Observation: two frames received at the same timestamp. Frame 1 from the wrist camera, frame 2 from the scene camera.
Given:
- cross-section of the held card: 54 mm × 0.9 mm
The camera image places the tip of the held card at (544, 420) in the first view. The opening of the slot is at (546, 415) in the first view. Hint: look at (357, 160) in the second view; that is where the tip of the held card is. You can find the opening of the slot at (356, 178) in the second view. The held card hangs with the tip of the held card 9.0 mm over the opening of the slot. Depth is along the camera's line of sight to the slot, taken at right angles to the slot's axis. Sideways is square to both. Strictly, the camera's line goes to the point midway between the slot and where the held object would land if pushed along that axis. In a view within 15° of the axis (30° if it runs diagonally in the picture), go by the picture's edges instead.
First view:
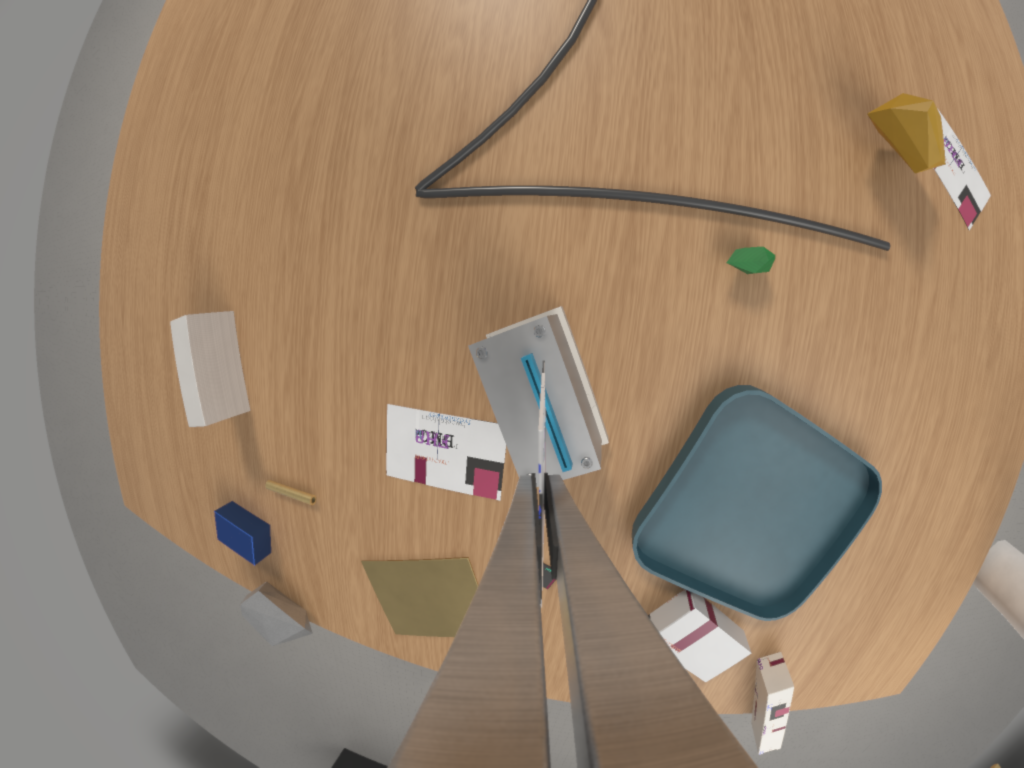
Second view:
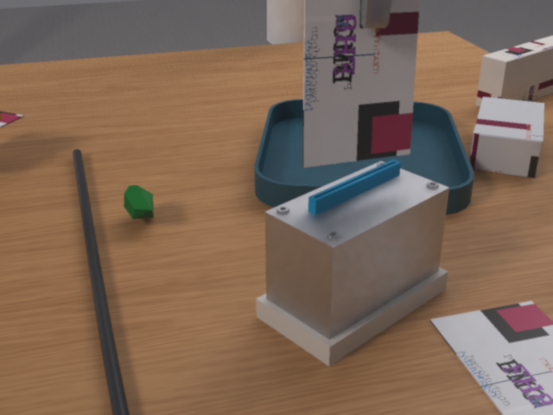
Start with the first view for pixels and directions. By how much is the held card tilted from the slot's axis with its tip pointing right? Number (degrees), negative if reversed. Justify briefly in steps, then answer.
Tip at (544, 420)
50 mm back along its center line: (542, 469)
If it were straight, that would be at (522, 461)
The difference has a component of 21.5 px right
At about 3.06 px/mm, that's 21.5 / 3.06 = 7.0 mm
Its back end leans asin(7.0 / 50) = 8° that way, so its tip points left
So: -8
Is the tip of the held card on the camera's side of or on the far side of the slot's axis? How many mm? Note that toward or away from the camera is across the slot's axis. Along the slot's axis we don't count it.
0.0 mm
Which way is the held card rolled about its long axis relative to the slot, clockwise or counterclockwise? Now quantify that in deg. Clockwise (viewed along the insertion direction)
clockwise, 20°
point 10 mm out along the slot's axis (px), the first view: (543, 421)
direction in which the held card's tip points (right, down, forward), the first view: [0.08, -0.24, 0.97]
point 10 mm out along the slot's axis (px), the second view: (358, 158)
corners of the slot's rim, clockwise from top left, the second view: (315, 196), (392, 162), (394, 162), (317, 197)
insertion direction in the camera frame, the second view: [0.01, 0.88, 0.47]
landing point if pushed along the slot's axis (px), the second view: (356, 178)
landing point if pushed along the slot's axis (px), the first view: (547, 415)
